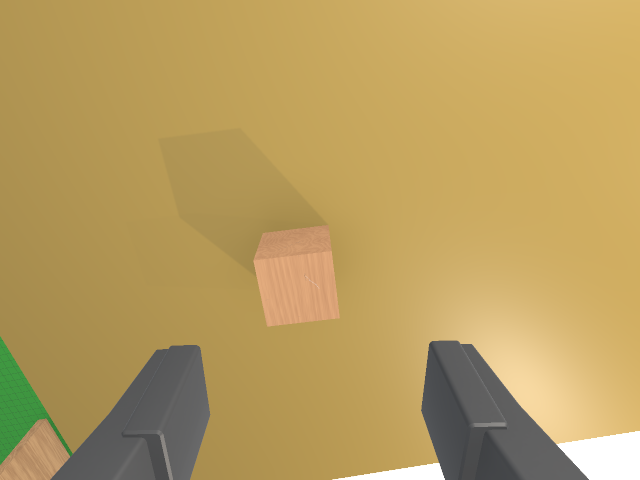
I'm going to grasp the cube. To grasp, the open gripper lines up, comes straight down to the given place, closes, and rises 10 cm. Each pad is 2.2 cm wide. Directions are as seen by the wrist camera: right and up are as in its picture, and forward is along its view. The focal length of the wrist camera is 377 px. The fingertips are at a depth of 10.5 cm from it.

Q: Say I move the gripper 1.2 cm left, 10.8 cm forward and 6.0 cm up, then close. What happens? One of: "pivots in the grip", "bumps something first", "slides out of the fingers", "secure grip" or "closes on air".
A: closes on air

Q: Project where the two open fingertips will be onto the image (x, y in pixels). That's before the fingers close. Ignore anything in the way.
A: (243, 203) and (351, 202)

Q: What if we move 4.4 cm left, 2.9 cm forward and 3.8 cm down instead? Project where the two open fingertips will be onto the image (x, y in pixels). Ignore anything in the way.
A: (106, 457) and (279, 453)

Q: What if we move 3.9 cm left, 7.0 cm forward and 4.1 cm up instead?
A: (168, 236) and (300, 234)
